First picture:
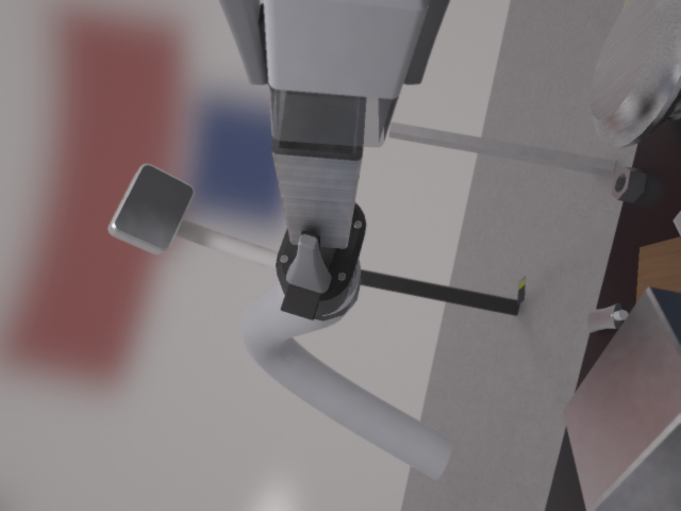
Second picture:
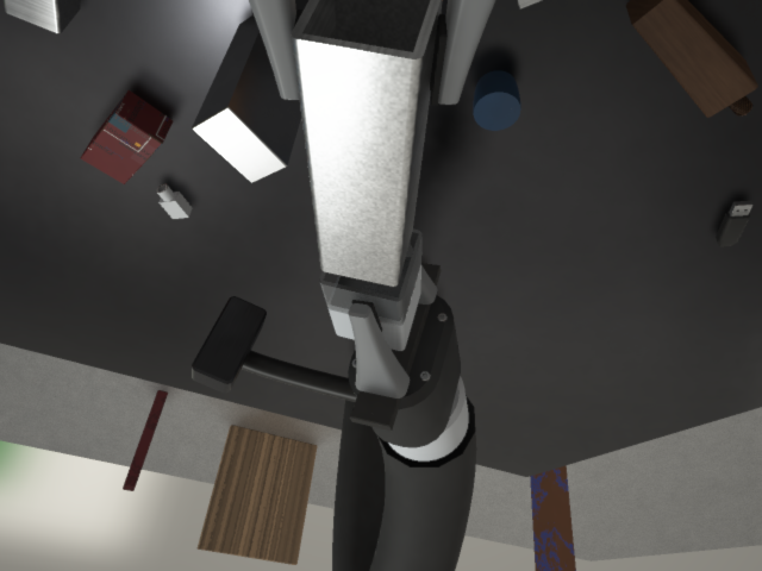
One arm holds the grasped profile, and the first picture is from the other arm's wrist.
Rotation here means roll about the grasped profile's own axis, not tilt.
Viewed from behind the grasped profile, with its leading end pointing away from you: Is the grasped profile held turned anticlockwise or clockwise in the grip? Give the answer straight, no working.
clockwise

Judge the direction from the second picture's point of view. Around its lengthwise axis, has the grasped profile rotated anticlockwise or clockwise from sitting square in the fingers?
clockwise

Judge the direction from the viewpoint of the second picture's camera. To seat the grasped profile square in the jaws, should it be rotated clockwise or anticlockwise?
anticlockwise

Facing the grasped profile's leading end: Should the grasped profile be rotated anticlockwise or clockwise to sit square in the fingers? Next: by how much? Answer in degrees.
clockwise, 13°
